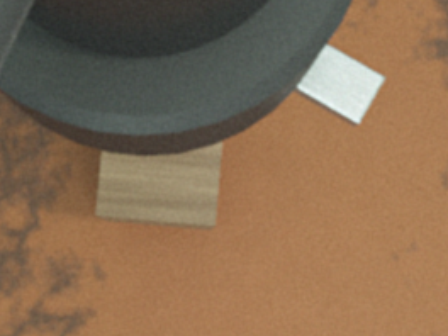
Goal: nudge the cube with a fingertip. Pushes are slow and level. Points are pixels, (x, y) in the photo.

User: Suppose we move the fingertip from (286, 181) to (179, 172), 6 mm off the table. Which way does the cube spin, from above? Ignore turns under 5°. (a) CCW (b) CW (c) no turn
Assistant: c
